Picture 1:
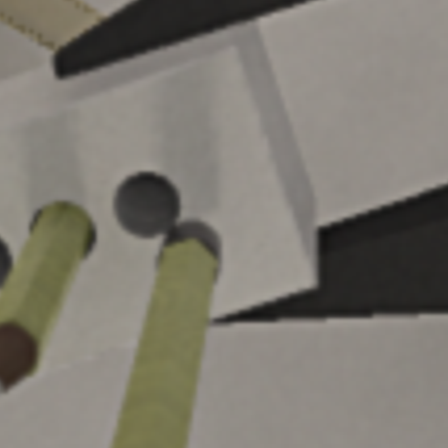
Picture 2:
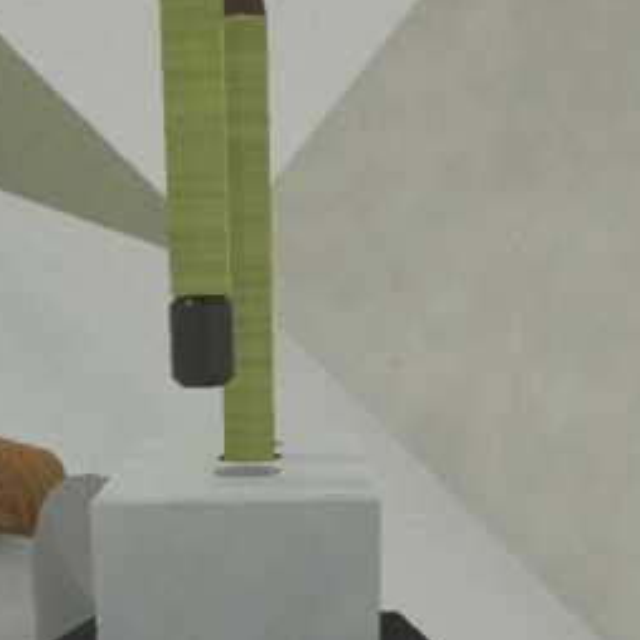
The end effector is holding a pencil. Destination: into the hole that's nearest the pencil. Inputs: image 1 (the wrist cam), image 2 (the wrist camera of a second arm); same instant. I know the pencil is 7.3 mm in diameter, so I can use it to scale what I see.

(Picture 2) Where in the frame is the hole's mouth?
(247, 471)
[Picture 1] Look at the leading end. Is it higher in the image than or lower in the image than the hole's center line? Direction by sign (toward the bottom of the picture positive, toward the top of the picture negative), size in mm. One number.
3
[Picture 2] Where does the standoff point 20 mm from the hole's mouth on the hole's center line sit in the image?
(243, 297)
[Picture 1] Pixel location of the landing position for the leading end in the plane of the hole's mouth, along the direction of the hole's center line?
(196, 227)
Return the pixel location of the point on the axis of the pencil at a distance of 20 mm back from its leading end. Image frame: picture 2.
(197, 199)
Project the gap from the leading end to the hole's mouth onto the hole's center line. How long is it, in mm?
11 mm
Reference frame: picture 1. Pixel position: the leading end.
(192, 247)
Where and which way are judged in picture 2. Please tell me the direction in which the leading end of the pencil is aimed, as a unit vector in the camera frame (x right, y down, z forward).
[0.02, 0.96, 0.27]
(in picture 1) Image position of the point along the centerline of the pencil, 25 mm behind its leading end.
(179, 304)
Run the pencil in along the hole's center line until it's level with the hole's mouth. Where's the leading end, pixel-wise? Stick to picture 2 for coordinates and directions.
(206, 479)
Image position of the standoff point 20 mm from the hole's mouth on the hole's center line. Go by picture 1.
(134, 244)
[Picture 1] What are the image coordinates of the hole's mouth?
(147, 205)
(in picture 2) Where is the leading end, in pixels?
(203, 385)
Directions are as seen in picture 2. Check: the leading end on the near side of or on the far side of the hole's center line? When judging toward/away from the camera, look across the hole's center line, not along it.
near side
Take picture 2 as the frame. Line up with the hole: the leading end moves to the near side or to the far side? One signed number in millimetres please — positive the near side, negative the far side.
-5
